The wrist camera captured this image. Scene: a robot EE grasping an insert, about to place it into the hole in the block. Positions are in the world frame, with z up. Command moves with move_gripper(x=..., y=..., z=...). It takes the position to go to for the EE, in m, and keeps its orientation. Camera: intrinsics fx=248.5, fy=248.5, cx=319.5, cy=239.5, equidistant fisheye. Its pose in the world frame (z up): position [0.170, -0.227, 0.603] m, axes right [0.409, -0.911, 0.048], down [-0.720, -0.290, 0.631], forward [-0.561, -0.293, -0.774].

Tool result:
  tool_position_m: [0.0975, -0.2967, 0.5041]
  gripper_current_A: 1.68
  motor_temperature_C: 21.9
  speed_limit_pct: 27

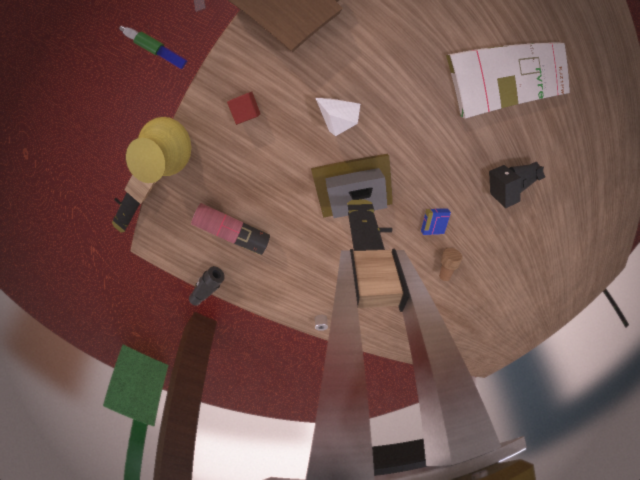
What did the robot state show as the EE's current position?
[0.0975, -0.2967, 0.5041]
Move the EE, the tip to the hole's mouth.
move_gripper(x=0.1033, y=-0.2967, z=0.5004)
